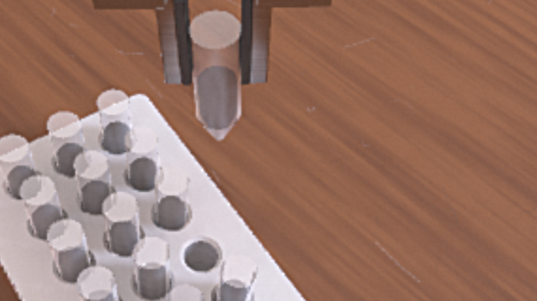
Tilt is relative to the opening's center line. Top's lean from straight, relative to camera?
1.8° toward the camera.
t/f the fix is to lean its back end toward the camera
false
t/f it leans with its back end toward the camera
true
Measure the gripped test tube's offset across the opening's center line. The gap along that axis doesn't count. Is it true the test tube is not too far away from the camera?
No
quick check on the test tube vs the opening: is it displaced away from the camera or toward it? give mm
away from the camera, 6.3 mm
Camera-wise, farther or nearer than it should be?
Farther
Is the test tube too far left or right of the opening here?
right
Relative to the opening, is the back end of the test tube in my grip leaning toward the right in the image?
No
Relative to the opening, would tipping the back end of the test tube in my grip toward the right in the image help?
Yes
